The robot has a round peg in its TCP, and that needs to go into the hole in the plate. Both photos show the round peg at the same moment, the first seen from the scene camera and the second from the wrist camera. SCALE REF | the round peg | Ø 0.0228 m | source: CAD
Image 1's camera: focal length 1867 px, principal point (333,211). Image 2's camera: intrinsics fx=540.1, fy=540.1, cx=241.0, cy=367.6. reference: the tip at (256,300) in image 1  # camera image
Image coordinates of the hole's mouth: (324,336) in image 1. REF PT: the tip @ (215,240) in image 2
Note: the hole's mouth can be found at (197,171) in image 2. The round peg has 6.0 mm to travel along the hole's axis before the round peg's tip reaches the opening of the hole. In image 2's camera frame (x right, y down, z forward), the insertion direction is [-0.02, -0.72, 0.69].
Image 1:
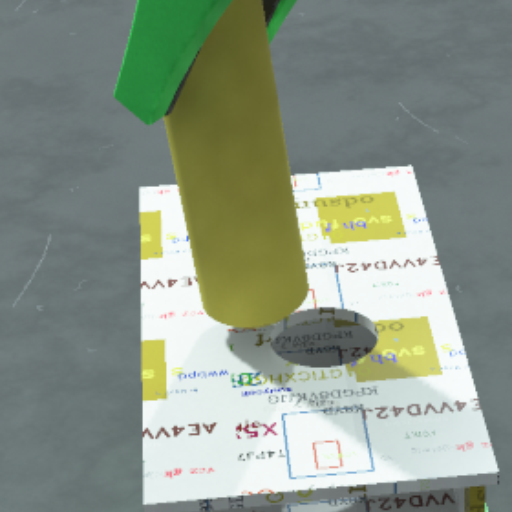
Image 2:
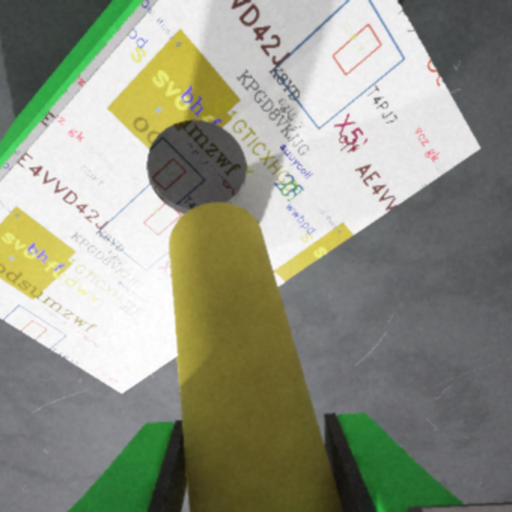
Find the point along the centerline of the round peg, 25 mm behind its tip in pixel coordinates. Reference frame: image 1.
(238,203)

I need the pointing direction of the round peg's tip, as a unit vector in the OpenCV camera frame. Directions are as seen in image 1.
[0.12, 0.82, 0.56]

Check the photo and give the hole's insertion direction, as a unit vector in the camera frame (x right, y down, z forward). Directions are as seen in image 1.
[0.04, 0.87, 0.49]

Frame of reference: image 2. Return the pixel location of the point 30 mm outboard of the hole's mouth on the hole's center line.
(191,246)

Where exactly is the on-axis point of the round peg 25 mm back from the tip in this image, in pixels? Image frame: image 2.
(228,309)

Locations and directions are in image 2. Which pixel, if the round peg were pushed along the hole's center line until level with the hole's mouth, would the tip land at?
(215,227)

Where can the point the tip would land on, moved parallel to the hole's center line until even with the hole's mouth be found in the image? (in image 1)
(258,324)

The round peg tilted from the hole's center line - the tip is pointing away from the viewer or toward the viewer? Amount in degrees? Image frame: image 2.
1° toward

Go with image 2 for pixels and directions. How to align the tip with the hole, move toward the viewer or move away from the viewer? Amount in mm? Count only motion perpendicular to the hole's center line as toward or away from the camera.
14.1 mm toward

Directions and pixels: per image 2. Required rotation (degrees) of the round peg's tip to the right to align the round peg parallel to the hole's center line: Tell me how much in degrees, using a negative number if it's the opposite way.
7

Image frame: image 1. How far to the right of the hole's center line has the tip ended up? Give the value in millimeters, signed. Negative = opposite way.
-13.7

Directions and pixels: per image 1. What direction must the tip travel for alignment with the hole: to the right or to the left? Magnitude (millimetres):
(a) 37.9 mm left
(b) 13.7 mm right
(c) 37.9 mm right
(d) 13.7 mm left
b
